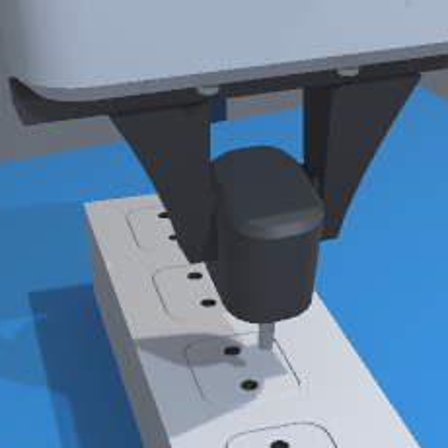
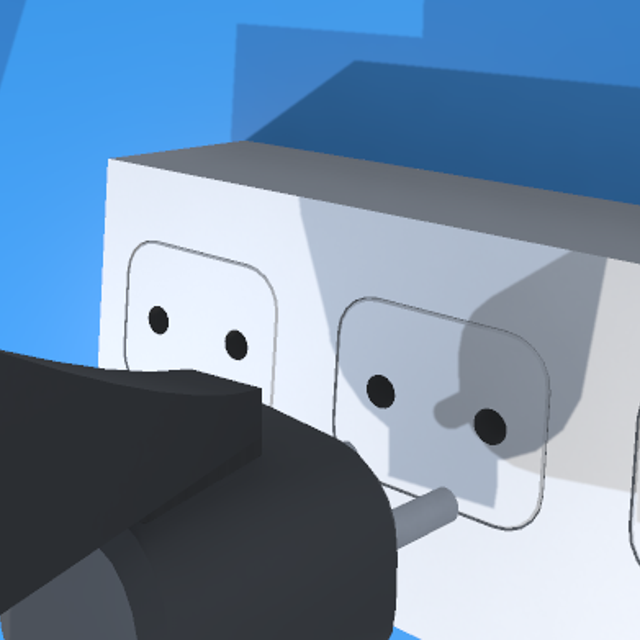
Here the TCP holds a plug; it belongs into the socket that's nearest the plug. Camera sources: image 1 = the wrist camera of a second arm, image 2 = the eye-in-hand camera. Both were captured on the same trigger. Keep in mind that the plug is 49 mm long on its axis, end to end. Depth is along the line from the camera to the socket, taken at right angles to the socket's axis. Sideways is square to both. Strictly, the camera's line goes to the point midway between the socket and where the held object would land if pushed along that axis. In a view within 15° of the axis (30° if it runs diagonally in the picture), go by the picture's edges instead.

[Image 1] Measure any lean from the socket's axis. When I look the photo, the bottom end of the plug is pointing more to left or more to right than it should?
left
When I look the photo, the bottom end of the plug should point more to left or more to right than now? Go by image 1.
right
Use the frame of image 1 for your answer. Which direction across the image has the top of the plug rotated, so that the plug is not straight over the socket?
Right
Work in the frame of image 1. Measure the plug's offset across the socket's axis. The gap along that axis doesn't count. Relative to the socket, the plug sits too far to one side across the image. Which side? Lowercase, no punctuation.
right
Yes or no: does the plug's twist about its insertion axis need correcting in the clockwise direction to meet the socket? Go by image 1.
Yes
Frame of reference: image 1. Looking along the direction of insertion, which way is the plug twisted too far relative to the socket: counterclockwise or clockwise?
counterclockwise
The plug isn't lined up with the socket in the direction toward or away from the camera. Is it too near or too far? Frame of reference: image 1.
Too far
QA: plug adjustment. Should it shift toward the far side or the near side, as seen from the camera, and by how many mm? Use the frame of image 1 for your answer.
Near side, 3.1 mm
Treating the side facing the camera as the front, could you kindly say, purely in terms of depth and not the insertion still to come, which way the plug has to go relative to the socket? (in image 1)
Toward the front
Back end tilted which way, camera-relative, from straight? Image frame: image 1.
Toward the camera.
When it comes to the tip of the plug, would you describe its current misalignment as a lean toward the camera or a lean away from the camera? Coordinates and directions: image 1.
Away
